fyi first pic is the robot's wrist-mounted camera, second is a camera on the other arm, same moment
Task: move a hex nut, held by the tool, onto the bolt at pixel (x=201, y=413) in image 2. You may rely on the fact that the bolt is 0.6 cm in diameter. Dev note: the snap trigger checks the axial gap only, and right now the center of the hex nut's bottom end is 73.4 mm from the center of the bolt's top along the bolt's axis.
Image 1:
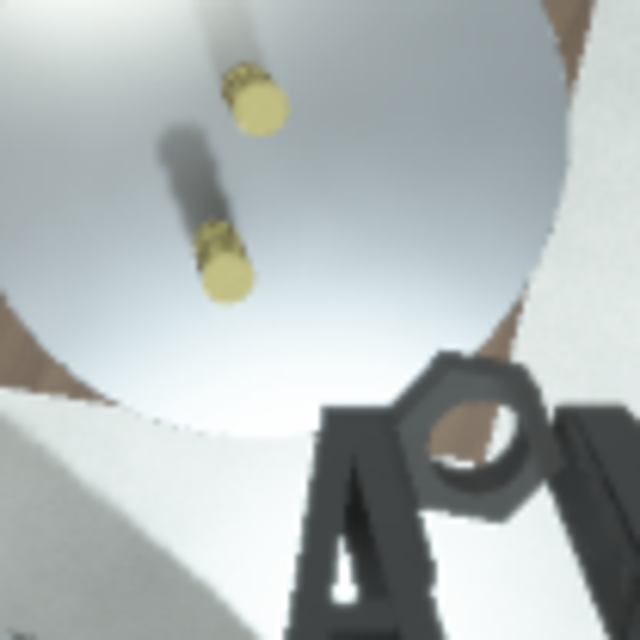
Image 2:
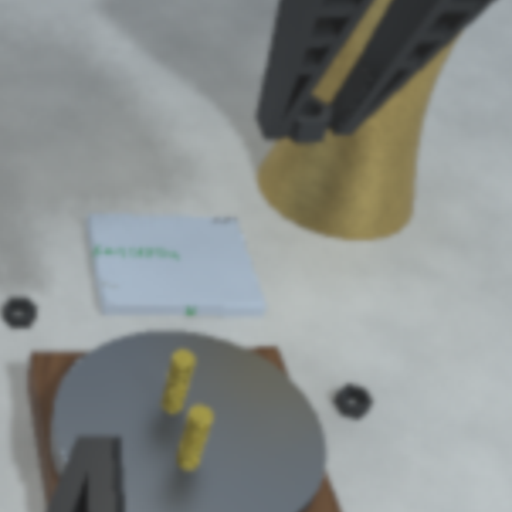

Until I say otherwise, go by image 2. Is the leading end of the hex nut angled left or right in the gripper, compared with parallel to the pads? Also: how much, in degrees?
Hard to tell from this view: somewhere between 4° left and 32° right. I'd look again from closer, or from another side.
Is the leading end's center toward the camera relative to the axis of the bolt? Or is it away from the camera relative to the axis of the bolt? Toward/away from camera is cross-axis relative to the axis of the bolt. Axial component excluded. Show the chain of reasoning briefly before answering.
Image 2: leading end at (301, 130), bolt at (201, 413)
Image 1: leading end at (466, 423), bolt at (228, 279)
Let g be the gap along the axis, d the offset away from image 2's camera, and s the offset to the right in image 2
s ≈ 2.9 mm
In image 2 it looks 59.9 mm out along the axis: 0.69 g + 0.72 d - 0.01 s = 59.9
In image 1 it looks 14.2 mm out along the axis: 0.26 g - 0.56 d + 0.79 s = 14.2
Solving: g = 73.5 mm, d = 12.8 mm
Answer: away
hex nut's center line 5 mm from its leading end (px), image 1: (478, 447)
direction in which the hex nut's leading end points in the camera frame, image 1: [0.08, -0.24, 0.97]
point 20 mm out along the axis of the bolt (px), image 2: (218, 354)
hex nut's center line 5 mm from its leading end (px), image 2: (306, 108)
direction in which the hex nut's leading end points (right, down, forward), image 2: [-0.05, 0.69, 0.72]
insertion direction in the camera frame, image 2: [-0.12, 0.70, 0.71]
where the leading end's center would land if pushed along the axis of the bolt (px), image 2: (223, 382)
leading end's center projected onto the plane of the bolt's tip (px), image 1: (318, 203)
